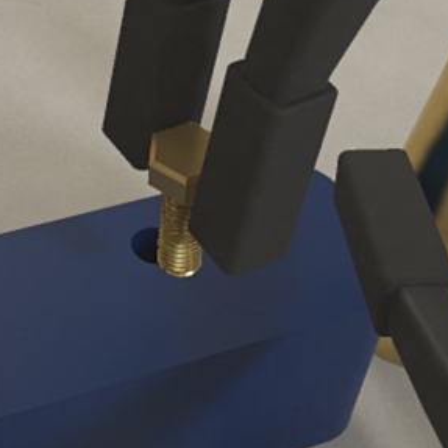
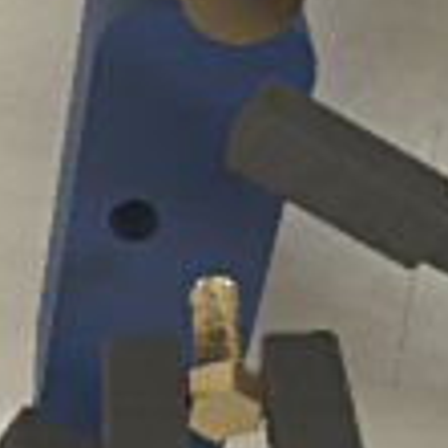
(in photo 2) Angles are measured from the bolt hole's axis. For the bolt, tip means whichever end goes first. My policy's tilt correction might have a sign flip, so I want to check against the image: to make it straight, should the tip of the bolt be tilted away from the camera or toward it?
The tip should be tilted away from the camera.

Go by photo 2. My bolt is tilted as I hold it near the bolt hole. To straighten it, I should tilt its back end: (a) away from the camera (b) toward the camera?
b

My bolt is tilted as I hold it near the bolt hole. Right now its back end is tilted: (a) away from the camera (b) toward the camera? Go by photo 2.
a

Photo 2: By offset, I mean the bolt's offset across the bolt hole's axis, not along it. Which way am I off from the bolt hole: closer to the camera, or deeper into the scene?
Deeper into the scene.

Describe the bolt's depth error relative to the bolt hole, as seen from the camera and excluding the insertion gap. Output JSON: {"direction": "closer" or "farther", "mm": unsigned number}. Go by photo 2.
{"direction": "farther", "mm": 5}

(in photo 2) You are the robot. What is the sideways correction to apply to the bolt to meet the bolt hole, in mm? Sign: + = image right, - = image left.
-10 mm

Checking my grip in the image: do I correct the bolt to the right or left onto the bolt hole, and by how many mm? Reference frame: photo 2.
Left, 10 mm

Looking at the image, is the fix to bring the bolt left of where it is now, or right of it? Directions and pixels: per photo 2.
The fix is to bring it left.
